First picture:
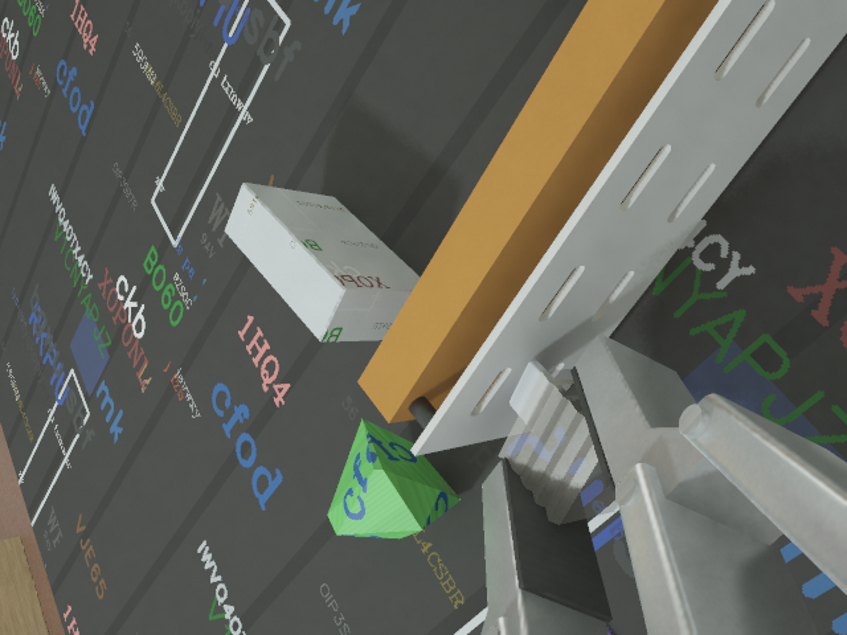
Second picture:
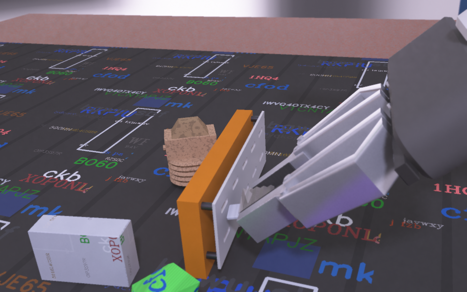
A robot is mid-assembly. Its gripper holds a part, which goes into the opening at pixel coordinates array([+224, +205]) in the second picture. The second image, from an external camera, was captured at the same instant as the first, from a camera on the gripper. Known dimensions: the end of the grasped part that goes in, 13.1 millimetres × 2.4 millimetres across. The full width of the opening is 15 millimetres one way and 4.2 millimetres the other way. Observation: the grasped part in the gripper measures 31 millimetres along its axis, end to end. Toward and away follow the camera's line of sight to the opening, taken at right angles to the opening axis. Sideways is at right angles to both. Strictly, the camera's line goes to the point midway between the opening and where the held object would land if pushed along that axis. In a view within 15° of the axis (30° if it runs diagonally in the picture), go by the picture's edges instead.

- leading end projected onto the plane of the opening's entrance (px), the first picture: [519, 378]
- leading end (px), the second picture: [228, 212]
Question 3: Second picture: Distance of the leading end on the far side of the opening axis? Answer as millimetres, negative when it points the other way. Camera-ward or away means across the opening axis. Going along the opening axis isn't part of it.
7
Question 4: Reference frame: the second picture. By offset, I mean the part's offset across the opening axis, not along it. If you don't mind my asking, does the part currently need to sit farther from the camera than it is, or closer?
closer
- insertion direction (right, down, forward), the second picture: [-0.97, -0.06, 0.25]
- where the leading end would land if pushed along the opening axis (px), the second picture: [226, 212]
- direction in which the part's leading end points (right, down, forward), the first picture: [-0.48, -0.57, 0.66]
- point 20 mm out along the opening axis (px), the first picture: [548, 458]
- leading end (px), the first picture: [522, 382]
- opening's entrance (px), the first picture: [490, 392]
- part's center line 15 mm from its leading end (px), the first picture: [562, 425]
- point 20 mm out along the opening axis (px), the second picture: [255, 207]
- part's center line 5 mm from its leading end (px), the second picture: [236, 211]
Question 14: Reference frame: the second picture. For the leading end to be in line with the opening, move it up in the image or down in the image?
up
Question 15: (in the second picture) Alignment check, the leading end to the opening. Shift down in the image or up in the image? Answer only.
up
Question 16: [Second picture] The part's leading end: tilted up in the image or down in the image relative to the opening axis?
down
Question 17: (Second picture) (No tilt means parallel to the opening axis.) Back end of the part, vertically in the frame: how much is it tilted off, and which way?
11°, up
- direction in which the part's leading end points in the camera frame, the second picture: [-0.96, 0.14, 0.25]
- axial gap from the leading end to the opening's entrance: 1 mm
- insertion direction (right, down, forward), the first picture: [-0.57, -0.65, 0.51]
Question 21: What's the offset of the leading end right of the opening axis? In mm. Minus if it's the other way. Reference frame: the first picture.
7
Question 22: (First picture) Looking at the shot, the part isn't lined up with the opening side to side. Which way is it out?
Right
